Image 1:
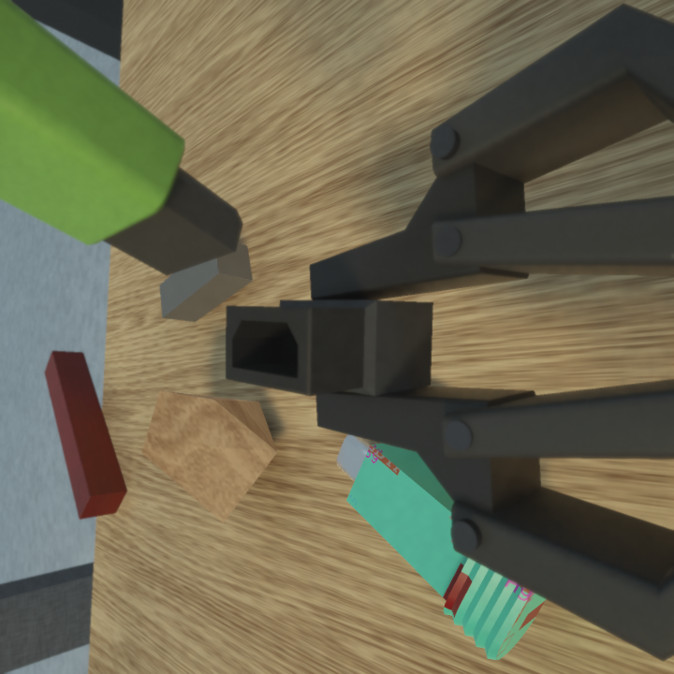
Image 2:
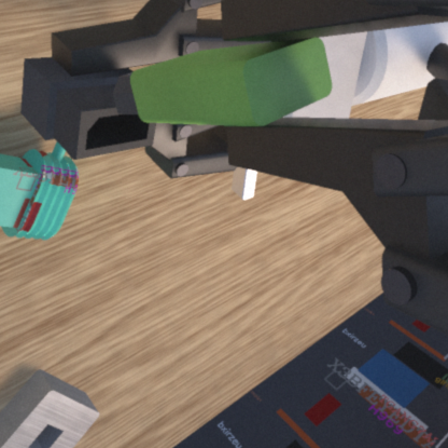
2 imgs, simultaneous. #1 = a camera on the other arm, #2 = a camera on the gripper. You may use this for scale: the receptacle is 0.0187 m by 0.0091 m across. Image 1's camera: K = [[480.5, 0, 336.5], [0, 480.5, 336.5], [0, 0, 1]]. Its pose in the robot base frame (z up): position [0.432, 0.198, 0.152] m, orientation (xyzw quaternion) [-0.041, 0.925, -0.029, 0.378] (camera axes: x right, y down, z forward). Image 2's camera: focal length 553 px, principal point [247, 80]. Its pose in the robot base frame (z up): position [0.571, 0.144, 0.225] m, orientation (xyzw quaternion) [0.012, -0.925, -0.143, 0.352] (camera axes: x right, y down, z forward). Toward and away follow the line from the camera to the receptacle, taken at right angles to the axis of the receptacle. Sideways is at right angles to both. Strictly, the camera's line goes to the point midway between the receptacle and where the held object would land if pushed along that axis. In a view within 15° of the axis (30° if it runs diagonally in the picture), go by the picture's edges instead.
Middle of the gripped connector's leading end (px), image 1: [206, 242]
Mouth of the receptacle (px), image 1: [262, 346]
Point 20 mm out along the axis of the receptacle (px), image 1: [153, 353]
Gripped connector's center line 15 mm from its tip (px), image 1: [119, 186]
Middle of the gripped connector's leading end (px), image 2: [144, 86]
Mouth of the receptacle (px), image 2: [119, 129]
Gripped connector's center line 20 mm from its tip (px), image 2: [194, 84]
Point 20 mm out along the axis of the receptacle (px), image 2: [159, 165]
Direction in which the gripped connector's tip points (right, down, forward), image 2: [-0.67, 0.03, 0.74]
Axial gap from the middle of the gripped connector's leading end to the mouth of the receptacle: 10.6 mm
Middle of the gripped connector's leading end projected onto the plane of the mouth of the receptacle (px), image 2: [123, 70]
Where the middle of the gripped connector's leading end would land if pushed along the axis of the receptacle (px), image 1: [259, 249]
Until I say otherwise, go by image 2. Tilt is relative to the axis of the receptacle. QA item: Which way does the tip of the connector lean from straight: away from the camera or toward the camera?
The tip leans 16° away from the camera.
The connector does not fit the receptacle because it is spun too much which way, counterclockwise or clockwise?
counterclockwise
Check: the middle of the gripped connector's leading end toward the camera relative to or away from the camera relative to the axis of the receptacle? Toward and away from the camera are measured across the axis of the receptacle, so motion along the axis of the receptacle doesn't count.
Toward
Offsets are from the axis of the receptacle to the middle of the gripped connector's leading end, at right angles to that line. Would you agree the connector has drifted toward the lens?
Yes
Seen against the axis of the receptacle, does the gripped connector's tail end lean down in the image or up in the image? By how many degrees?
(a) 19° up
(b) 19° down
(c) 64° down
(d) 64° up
a
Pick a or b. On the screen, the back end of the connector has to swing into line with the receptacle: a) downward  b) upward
a
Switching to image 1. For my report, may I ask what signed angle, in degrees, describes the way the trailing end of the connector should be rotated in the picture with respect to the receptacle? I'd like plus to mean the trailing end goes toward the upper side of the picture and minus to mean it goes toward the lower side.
-24°
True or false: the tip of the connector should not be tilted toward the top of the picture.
False
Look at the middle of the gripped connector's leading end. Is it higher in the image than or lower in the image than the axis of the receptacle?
Higher
